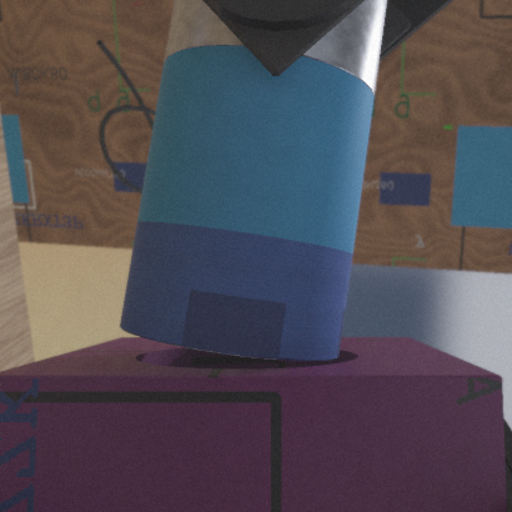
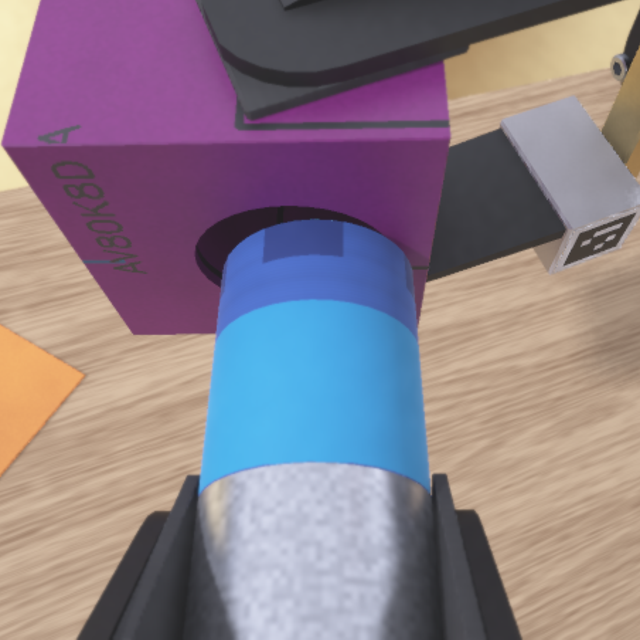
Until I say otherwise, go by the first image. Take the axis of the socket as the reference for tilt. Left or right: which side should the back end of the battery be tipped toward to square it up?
Left
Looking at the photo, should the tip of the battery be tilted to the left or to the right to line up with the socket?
To the right.
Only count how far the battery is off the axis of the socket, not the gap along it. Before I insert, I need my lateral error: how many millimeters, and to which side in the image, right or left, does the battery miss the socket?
2 mm, left
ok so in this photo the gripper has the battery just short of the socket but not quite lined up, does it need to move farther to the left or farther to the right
farther to the right
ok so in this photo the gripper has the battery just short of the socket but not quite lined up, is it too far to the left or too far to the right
too far to the left
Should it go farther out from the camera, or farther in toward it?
Farther out from the camera, 3 mm.
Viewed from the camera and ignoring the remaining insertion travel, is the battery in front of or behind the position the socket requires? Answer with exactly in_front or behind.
in_front
